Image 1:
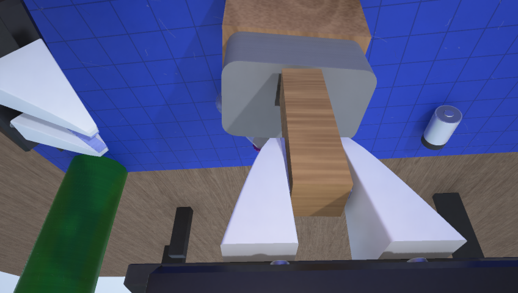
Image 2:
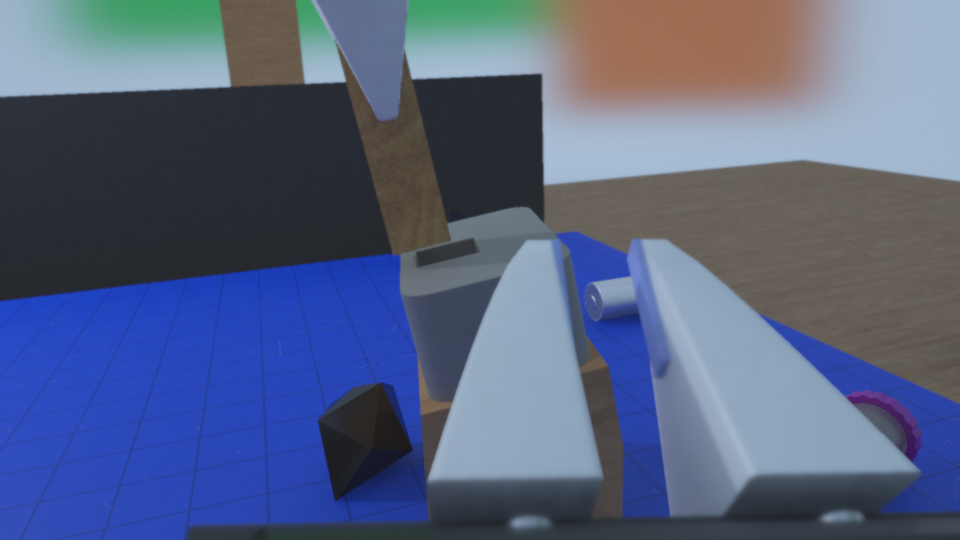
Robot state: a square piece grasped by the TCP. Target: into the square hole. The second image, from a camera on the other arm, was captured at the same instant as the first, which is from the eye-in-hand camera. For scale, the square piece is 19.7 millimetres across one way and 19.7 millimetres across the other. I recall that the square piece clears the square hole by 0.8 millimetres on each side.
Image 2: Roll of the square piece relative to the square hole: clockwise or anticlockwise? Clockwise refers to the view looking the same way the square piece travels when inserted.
anticlockwise
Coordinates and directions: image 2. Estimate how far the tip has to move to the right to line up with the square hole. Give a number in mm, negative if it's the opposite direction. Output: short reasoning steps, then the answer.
Tip at (419, 241), square hole at (446, 251)
Gap along the axis ≈ 5.7 mm
Pushed straight in, it lands at (423, 257)
Its miss has a component of 23.5 px to the left
Scale that way ≈ 2.9 px/mm
Offset = 23.5 / 2.9 = 8.1 mm
=> 8.1
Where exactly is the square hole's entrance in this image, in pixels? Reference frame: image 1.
(295, 92)
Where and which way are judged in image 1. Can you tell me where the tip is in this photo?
(299, 85)
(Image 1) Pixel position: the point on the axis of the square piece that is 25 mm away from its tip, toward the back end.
(304, 115)
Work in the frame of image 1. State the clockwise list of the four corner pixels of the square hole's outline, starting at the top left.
(279, 73), (319, 76), (310, 108), (274, 106)
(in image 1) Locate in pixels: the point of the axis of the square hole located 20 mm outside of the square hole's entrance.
(299, 114)
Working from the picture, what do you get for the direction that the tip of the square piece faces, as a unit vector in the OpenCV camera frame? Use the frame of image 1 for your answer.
[0.00, -0.71, 0.71]
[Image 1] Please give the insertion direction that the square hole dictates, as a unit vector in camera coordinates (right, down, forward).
[0.00, -0.71, 0.71]
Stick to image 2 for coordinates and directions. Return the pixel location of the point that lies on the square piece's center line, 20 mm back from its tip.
(405, 185)
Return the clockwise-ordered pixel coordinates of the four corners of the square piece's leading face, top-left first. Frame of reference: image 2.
(390, 242), (443, 228), (451, 240), (393, 256)
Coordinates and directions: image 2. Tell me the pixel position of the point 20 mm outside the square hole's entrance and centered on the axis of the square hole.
(432, 196)
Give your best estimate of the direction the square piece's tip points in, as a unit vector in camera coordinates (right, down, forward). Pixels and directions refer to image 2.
[0.22, 0.93, 0.28]
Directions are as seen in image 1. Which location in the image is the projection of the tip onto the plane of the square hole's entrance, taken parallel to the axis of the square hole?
(298, 79)
